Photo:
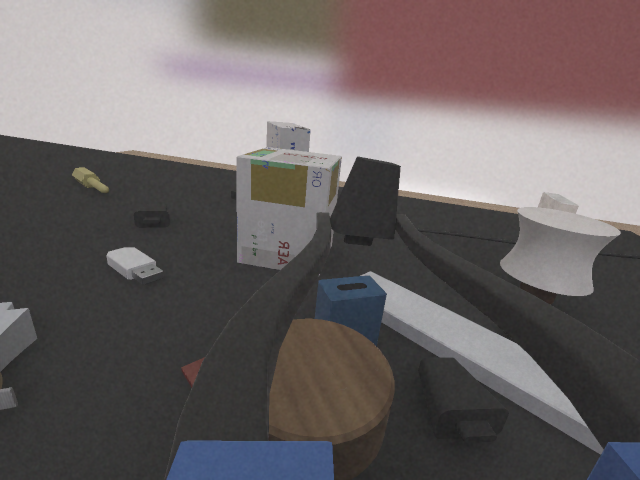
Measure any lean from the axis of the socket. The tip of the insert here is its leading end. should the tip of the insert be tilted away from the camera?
yes

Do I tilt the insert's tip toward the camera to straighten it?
No.

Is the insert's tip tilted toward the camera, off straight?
Yes.

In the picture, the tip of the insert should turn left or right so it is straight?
right

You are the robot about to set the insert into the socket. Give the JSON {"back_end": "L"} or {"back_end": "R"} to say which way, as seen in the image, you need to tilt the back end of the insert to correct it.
{"back_end": "L"}

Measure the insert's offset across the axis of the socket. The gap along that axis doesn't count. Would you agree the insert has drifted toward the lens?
Yes

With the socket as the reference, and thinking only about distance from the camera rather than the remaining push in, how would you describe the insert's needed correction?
Further from the camera

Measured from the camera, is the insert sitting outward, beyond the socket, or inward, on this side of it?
Inward

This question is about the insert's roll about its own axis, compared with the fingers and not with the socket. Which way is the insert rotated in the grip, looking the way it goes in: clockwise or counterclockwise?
counterclockwise
